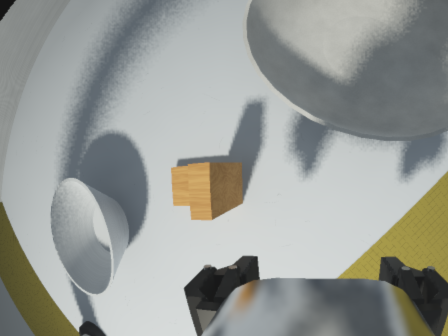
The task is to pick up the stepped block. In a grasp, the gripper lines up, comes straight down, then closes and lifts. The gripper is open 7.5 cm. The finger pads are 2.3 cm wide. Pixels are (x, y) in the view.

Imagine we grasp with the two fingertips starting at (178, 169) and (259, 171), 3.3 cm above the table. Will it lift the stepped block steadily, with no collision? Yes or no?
Yes
